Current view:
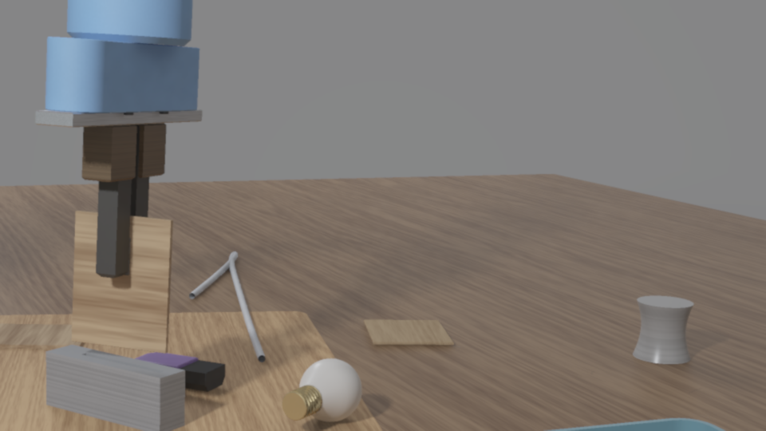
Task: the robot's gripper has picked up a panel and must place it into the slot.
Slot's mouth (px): (121, 362)
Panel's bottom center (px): (119, 346)
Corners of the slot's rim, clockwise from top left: (81, 354), (86, 353), (164, 371), (159, 372)
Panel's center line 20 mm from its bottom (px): (120, 304)
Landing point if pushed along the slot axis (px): (119, 363)
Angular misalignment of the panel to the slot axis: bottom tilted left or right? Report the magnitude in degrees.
1.8° left
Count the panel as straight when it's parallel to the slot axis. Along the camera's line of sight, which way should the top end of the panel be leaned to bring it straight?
Toward the camera
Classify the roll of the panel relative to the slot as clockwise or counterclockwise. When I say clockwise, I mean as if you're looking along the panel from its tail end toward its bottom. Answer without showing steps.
Counterclockwise
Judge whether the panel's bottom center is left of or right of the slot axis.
Left
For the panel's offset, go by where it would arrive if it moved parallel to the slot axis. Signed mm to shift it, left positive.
-1.3 mm
